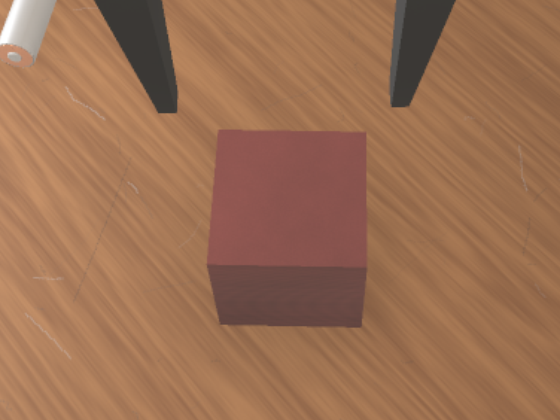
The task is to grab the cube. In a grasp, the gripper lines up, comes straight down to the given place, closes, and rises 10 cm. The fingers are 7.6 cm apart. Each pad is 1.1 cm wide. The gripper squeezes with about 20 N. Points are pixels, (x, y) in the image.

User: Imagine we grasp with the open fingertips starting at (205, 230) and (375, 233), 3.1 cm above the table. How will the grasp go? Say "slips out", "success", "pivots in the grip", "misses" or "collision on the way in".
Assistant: success
